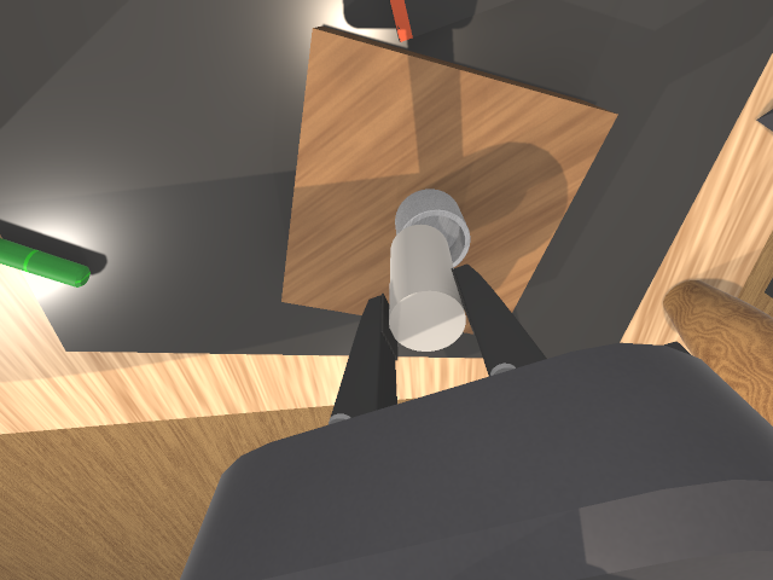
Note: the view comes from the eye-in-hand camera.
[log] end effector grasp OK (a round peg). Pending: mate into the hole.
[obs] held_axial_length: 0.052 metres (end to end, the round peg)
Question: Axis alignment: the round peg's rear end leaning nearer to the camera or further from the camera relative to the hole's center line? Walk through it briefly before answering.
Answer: Tip at (419, 251)
50 mm back along its center line: (426, 319)
If it were straight, that would be at (434, 322)
The difference has a component of 4.8 px nearer to the camera
At about 2.24 px/mm, that's 4.8 / 2.24 = 2.1 mm
Its rear end leans asin(2.1 / 50) = 2° that way, so its tip points further from the camera
Final answer: nearer
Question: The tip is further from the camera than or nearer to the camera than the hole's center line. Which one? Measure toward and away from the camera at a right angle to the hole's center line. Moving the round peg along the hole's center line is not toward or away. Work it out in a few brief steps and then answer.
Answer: Tip at (419, 251), hole at (434, 244)
Gap along the axis ≈ 7.1 mm
Pushed straight in, it lands at (417, 243)
Its miss has a component of 4.5 px nearer to the camera
Scale that way ≈ 1.89 px/mm
Offset = 4.5 / 1.89 = 2.4 mm
Final answer: nearer
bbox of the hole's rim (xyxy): [403, 215, 465, 270]
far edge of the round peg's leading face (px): (425, 275)
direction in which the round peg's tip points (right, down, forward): [0.02, -0.55, 0.84]
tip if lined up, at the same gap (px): (436, 251)
